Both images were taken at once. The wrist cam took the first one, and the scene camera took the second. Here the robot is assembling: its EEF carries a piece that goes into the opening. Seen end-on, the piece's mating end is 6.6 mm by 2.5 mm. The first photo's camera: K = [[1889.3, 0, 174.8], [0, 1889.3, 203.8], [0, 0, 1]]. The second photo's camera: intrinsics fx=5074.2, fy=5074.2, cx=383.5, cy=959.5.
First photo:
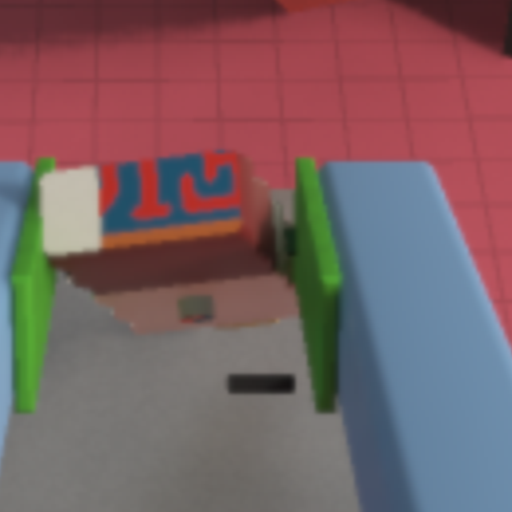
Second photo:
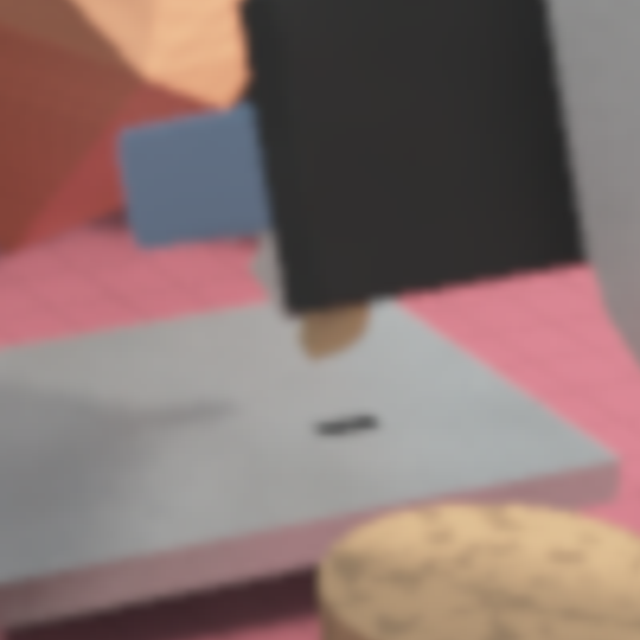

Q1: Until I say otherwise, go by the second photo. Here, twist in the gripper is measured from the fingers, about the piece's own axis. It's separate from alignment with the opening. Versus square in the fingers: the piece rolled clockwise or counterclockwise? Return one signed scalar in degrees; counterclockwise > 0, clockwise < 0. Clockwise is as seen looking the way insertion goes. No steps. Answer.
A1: 4
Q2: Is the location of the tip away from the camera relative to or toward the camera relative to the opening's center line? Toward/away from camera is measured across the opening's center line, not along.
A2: away
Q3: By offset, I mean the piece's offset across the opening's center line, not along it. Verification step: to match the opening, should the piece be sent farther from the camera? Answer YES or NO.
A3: NO
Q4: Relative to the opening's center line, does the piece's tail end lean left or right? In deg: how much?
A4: right, 5°
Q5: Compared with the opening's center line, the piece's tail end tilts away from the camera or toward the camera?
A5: toward
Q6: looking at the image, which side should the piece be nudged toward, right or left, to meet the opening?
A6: right
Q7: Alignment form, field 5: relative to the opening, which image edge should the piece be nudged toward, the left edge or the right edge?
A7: Right edge
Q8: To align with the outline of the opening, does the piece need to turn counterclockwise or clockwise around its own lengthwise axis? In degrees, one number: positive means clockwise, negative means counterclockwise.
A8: 0
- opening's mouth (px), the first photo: (261, 383)
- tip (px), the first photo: (250, 318)
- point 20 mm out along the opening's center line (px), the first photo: (267, 248)
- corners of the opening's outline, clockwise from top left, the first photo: (226, 373), (294, 373), (295, 394), (227, 394)
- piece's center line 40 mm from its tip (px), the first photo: (155, 218)
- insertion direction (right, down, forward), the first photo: [0.00, 0.72, 0.69]
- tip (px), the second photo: (328, 349)
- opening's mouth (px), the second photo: (346, 426)
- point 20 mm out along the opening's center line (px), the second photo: (362, 234)
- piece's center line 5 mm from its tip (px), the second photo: (334, 320)
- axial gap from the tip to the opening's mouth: 7.3 mm
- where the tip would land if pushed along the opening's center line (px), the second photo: (323, 418)
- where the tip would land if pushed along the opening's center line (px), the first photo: (248, 366)
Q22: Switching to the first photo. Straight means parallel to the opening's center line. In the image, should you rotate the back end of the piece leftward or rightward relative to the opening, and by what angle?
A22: Rightward, 12°
